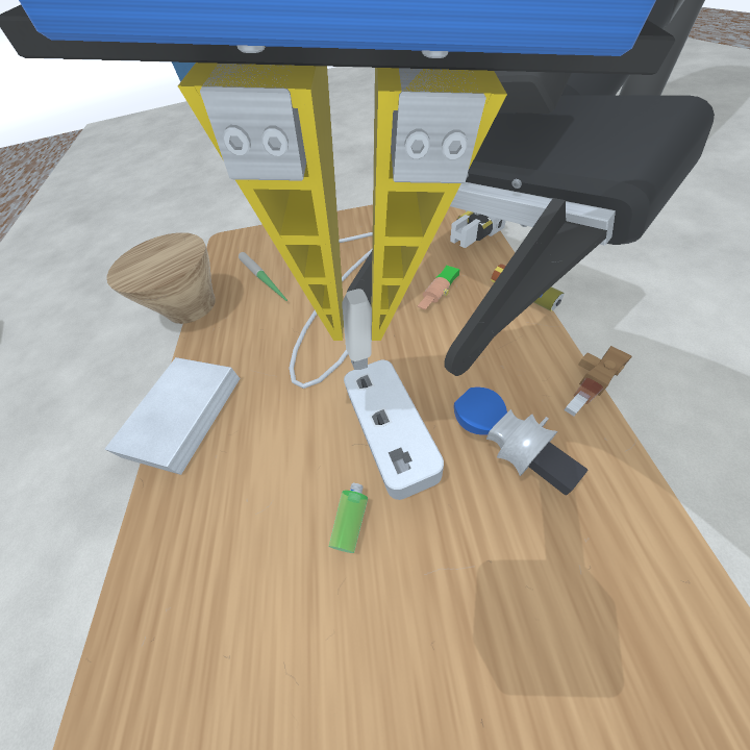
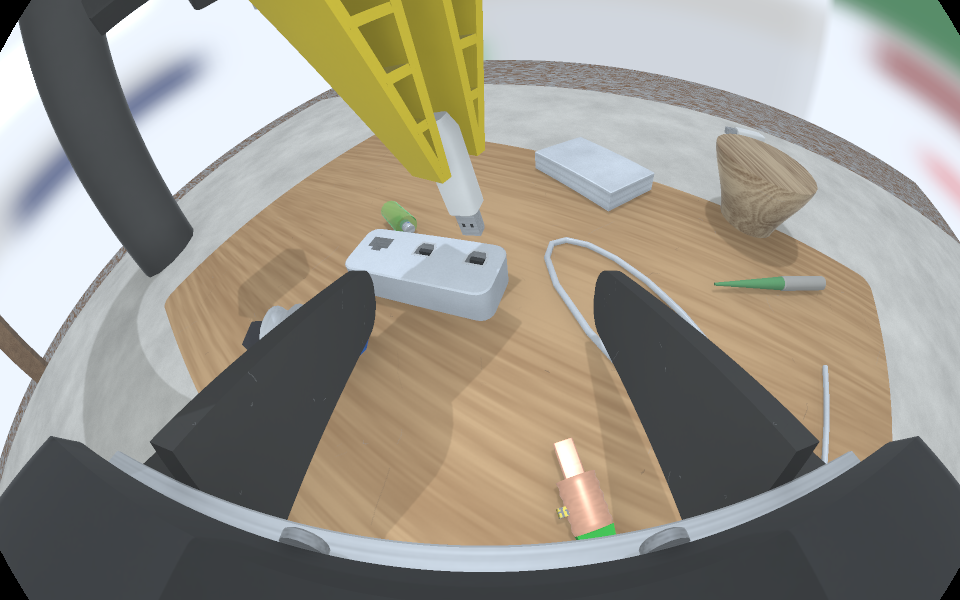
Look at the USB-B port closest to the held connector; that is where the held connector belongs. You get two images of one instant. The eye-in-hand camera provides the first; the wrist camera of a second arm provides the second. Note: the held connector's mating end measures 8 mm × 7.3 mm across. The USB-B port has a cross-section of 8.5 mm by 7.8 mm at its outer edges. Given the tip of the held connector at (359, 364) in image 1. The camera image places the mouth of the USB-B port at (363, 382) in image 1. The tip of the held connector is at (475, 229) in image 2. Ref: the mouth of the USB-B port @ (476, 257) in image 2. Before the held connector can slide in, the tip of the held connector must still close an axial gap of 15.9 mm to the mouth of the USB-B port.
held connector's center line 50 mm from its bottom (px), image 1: (356, 297)
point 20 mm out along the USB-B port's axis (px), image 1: (358, 361)
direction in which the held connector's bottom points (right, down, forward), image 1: [-0.02, 0.52, 0.85]
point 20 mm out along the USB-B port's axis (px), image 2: (470, 221)
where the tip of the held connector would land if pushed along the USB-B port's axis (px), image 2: (479, 258)
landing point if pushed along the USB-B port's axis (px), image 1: (363, 380)
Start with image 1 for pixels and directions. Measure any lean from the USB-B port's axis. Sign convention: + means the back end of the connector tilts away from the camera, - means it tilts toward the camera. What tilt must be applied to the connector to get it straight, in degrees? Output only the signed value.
+5.6
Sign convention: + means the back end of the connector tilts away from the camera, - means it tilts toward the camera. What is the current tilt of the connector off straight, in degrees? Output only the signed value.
-5.6
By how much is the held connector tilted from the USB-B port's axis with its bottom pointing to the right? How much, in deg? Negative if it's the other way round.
-6.7
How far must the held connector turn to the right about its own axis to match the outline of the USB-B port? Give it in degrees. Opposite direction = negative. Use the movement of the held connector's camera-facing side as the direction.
0.0
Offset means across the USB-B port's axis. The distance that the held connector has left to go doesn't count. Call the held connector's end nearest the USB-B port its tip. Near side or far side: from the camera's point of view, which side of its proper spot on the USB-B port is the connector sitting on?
Far side
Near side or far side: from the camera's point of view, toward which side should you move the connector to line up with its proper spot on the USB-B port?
Near side
